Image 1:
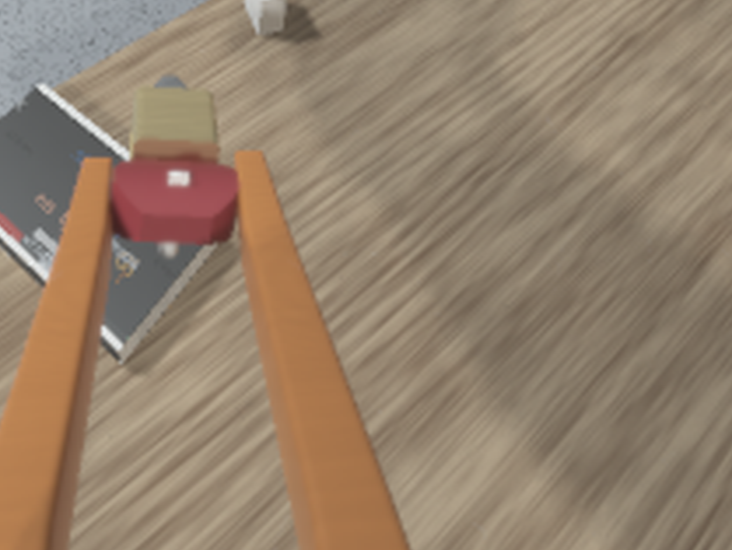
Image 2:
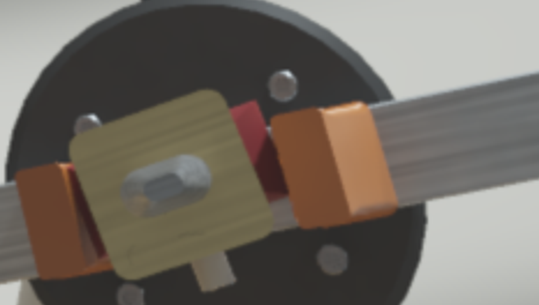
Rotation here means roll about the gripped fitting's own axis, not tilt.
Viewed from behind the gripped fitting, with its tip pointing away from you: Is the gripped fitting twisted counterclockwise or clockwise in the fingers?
Clockwise

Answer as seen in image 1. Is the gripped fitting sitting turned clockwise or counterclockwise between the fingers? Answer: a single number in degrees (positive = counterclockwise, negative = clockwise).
-7.2

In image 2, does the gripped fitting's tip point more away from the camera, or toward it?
Toward

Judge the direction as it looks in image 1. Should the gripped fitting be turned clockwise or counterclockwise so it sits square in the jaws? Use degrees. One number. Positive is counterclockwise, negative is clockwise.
7.2

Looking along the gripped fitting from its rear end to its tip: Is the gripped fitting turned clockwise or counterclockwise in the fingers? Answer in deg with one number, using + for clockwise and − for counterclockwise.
7.2
